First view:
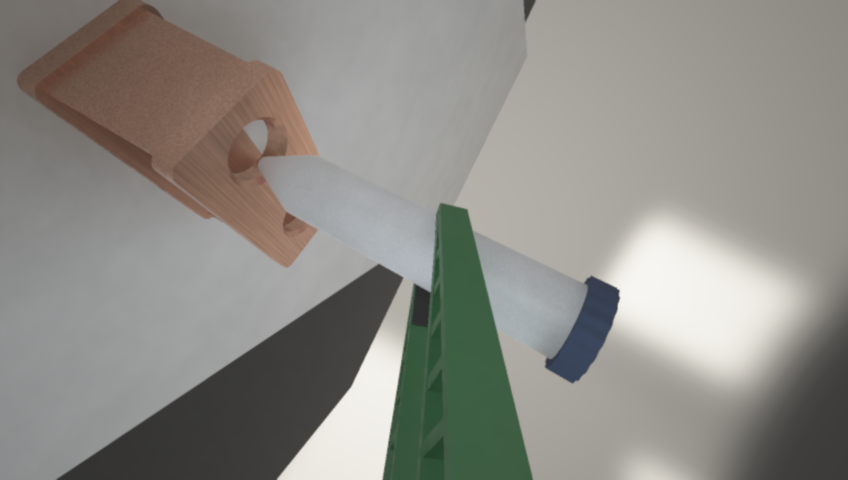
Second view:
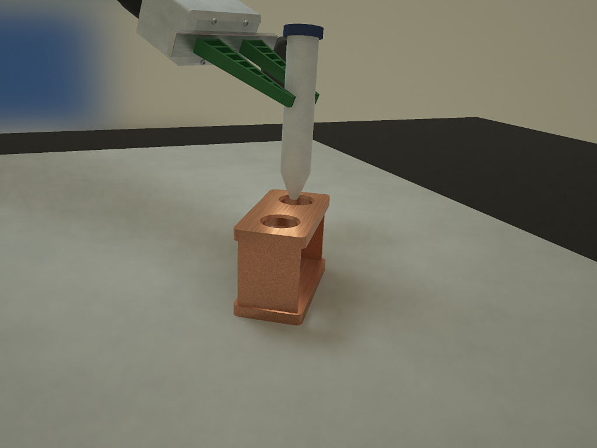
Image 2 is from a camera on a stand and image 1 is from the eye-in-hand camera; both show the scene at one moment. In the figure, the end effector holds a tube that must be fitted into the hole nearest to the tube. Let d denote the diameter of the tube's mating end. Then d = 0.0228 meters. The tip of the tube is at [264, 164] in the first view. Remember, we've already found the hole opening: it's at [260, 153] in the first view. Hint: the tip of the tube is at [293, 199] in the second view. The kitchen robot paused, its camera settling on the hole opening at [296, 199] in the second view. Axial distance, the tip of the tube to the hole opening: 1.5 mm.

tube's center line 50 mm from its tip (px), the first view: [373, 220]
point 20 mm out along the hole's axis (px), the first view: [304, 178]
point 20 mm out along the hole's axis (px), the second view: [297, 174]
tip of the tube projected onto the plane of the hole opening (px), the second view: [293, 200]
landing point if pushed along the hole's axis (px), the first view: [261, 162]

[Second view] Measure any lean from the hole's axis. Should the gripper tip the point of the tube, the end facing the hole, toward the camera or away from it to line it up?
Away from it

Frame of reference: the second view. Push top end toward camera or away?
toward

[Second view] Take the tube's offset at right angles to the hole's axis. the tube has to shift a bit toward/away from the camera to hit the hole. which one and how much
away, 3.3 mm

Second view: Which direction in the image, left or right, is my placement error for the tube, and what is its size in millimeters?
Left, 2.3 mm

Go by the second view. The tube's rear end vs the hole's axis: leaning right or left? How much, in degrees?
right, 1 degree

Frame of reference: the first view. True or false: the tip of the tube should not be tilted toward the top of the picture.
False

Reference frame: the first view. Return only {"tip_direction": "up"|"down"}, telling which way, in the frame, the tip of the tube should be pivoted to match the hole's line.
{"tip_direction": "up"}
